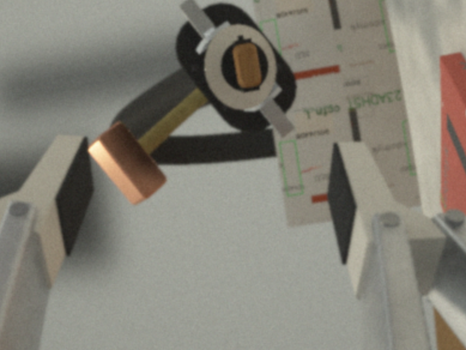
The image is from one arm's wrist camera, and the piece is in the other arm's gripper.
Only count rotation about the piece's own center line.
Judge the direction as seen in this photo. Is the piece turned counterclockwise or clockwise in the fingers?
clockwise

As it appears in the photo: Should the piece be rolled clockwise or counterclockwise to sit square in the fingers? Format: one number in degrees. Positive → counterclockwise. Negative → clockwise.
29

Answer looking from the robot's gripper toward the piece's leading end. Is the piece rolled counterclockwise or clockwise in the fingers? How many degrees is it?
counterclockwise, 29°
